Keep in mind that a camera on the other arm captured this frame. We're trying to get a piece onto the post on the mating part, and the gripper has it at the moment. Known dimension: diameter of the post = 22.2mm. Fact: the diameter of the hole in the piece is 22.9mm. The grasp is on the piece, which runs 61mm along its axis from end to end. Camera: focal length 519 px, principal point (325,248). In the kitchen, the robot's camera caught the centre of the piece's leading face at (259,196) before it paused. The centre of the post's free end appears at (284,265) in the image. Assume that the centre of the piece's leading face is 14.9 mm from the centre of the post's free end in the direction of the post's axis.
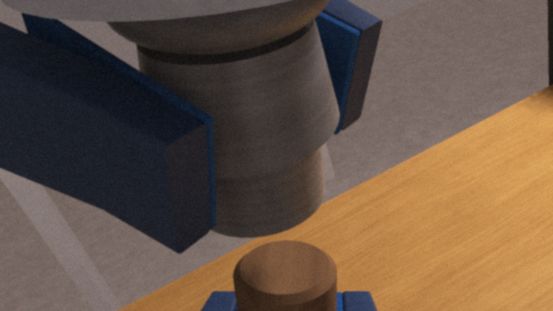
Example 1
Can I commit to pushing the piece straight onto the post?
No. Swing the piece's rear end 5° right and 6° away from the camera, pivoting on its leading end. Shift the piece 4.2 mm right and 3.6 mm towards the camera. Then guide it straight on.
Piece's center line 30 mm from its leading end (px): (230,46)
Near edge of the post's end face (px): (287,294)
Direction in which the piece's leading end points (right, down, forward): [0.07, 0.75, 0.66]
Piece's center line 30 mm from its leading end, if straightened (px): (246,39)
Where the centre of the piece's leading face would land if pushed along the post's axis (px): (264,256)
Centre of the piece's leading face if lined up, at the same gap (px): (281,204)
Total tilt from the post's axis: 8°
